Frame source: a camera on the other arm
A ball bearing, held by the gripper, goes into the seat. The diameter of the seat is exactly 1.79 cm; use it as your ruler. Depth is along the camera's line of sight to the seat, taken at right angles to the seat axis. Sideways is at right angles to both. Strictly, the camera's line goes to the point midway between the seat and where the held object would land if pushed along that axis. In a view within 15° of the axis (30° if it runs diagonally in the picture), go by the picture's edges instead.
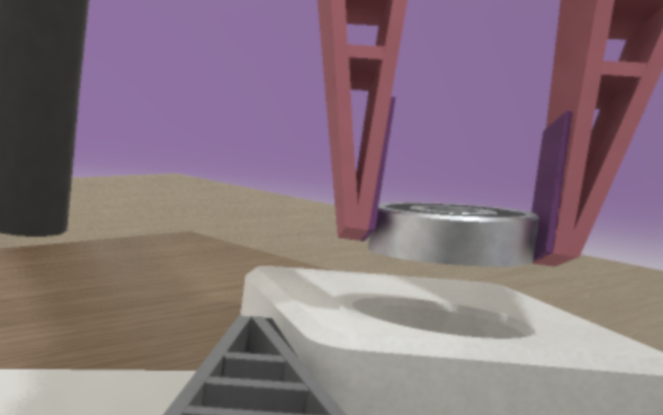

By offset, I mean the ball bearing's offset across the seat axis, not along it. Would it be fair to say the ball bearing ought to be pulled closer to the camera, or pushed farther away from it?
pushed
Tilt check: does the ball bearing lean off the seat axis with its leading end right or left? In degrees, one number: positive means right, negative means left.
2
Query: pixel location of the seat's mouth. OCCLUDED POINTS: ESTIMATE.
(439, 316)
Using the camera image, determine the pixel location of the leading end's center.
(446, 253)
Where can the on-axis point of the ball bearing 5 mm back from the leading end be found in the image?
(452, 212)
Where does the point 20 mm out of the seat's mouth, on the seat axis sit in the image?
(468, 151)
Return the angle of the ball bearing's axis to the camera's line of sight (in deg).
82
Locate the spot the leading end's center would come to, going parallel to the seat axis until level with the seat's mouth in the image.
(435, 318)
